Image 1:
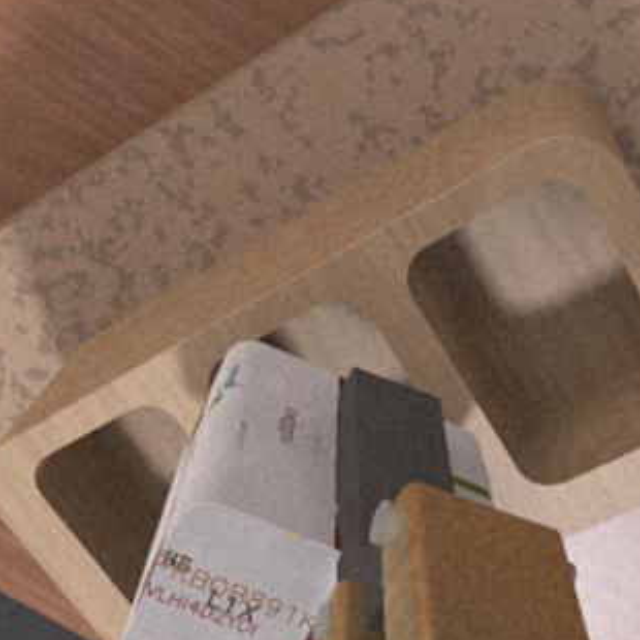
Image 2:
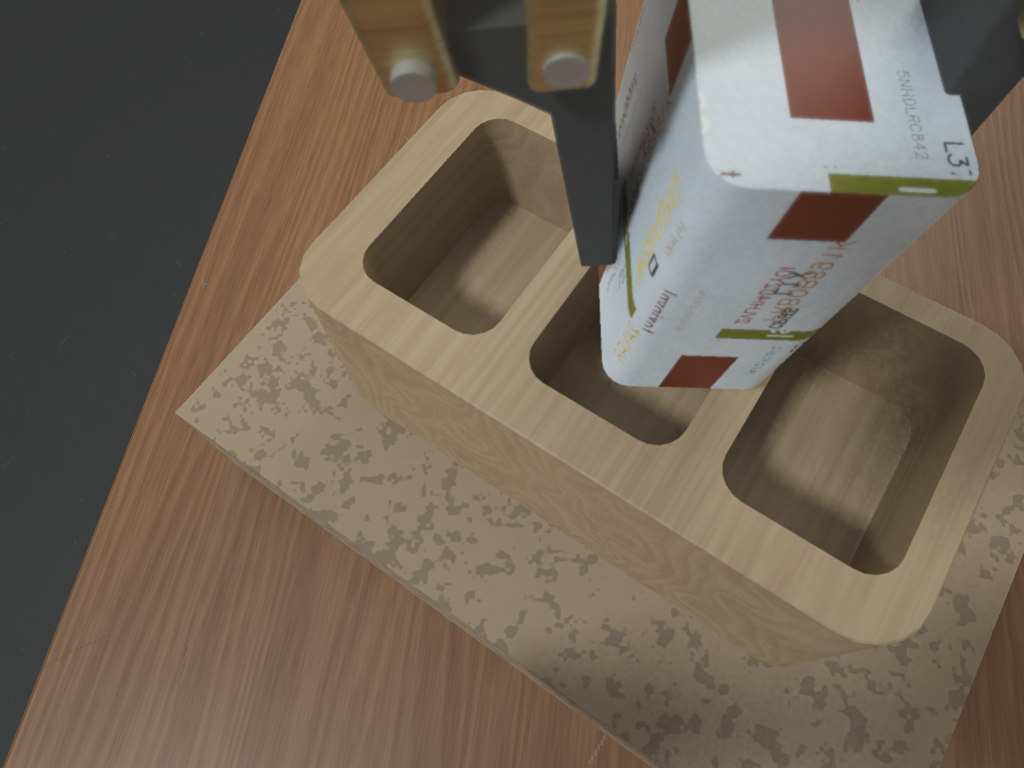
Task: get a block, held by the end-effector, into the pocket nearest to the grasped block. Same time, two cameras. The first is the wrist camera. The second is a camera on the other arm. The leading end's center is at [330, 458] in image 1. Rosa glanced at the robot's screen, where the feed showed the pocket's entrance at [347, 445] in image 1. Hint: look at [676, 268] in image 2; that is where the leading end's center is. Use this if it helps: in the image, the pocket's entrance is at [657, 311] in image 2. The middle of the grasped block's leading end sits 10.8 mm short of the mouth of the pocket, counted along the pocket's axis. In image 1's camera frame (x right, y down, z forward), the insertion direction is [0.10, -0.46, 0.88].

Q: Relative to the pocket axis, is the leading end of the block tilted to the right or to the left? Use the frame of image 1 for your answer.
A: Left

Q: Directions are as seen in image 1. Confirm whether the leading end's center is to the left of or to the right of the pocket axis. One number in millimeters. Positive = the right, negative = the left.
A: -2.3

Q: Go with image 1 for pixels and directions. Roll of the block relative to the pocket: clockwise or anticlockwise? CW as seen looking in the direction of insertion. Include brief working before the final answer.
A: Across its leading end, its midline runs from [203, 406] to [452, 508]
Matched to the pocket, that would run from [255, 349] to [399, 559]
So it's rolled about 34° anticlockwise
=> Anticlockwise

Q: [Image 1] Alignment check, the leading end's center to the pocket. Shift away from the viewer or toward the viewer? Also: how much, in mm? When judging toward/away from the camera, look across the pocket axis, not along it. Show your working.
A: Image 1: leading end at [330, 458], pocket at [347, 445]
Image 2: leading end at [676, 268], pocket at [657, 311]
Let g be the gap along the axis, d the offset away from image 1's camera, and s the offset to the right in image 1
s ≈ -2.3 mm
In image 1 it looks 2.9 mm out along the axis: 0.48 g + 0.88 d + 0.01 s = 2.9
In image 2 it looks 8.4 mm out along the axis: 0.52 g - 0.43 d - 0.74 s = 8.4
Solving: g = 10.8 mm, d = -2.6 mm
=> 2.6 mm away

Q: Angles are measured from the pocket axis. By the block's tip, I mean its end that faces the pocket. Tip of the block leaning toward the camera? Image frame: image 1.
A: No

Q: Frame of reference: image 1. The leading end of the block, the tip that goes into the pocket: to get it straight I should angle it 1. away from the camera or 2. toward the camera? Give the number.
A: 2
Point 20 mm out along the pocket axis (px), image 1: [334, 501]
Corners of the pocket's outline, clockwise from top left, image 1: [194, 374], [351, 287], [494, 514], [343, 583]
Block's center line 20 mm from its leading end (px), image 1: [328, 513]
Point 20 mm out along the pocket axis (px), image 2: [675, 253]
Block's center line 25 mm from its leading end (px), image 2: [720, 189]
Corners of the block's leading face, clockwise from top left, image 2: [594, 160], [740, 167], [768, 390], [603, 385]
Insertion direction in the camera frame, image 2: [0.03, 0.43, 0.90]
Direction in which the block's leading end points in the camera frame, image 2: [-0.07, 0.36, 0.93]
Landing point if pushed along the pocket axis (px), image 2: [667, 298]
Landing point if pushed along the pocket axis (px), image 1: [337, 430]

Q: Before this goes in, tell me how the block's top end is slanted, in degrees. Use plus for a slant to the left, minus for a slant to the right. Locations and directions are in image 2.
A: -7°

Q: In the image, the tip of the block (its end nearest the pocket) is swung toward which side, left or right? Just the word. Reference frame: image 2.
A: left

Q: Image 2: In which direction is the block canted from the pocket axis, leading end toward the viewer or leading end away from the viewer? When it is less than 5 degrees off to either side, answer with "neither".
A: neither
